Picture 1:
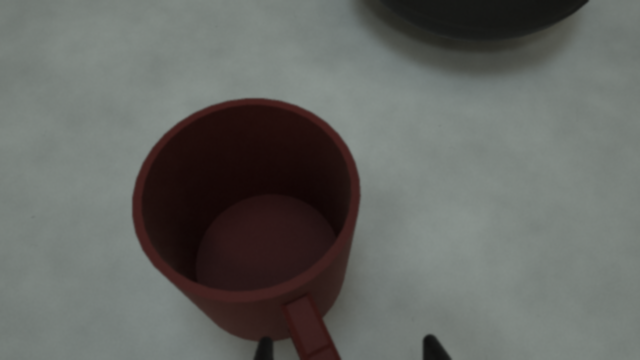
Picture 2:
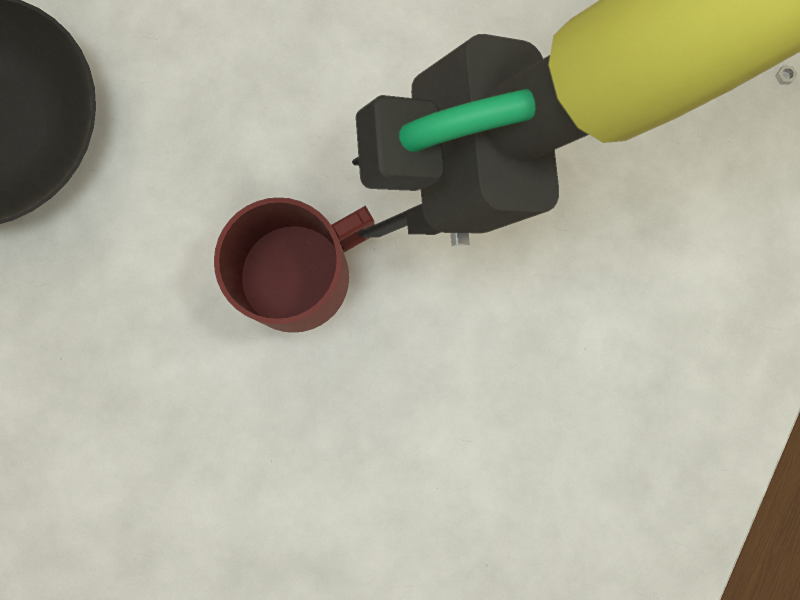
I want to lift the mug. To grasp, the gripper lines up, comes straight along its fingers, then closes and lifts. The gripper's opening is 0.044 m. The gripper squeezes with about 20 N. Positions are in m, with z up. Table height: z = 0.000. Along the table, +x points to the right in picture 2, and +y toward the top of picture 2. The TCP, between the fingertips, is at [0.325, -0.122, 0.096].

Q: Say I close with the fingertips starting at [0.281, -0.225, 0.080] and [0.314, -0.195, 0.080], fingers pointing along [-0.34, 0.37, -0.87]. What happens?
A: The fingers miss it, and close on air.
